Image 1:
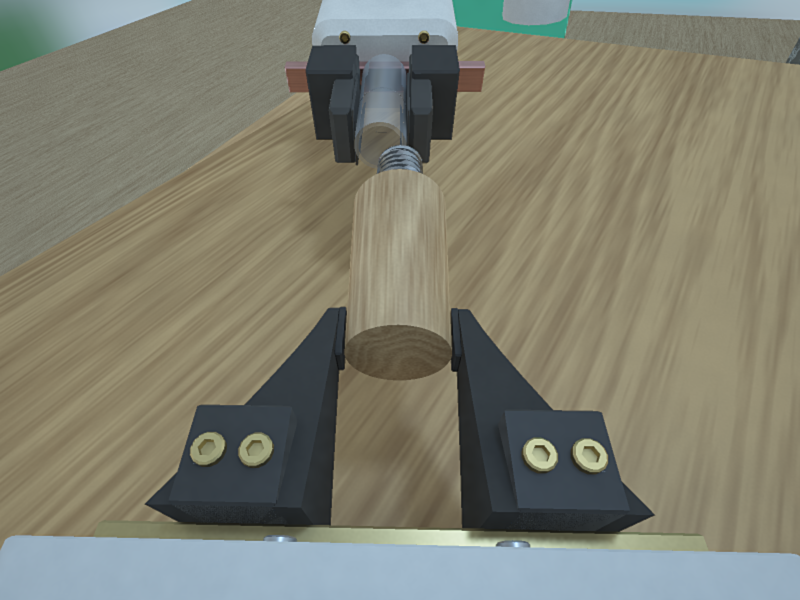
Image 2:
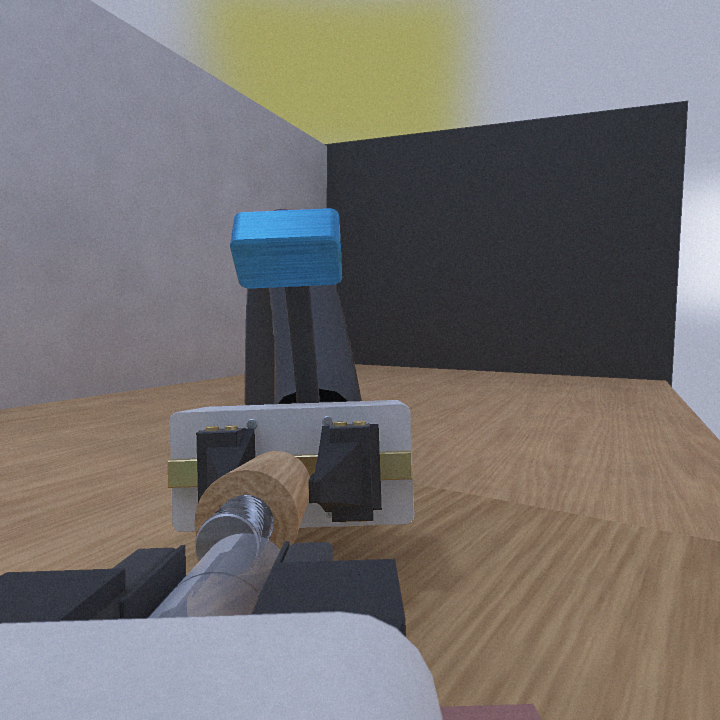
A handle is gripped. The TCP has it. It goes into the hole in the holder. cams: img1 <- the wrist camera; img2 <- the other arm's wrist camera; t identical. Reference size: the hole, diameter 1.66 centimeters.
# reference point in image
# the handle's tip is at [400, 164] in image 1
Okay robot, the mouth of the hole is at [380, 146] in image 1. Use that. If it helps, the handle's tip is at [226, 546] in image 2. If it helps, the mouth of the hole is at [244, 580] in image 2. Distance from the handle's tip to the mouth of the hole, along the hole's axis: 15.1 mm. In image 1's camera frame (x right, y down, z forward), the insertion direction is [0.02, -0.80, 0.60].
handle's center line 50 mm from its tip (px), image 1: [398, 272]
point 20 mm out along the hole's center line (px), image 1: [378, 180]
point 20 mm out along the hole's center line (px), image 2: [261, 551]
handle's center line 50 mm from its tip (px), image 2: [263, 501]
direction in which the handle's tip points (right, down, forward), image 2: [-0.01, -0.03, -1.00]
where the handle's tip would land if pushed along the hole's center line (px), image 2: [209, 567]
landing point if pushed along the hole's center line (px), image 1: [400, 139]
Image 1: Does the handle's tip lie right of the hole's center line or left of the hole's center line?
right
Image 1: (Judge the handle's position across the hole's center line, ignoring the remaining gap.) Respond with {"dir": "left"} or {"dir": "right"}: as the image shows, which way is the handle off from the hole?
{"dir": "right"}
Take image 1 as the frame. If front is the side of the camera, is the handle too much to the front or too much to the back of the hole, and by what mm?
Too much to the front, 3.2 mm.
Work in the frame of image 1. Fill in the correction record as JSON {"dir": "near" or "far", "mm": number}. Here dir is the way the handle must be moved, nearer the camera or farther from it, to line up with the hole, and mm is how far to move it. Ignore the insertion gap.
{"dir": "far", "mm": 3.2}
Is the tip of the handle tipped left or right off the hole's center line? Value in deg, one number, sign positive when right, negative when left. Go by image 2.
0
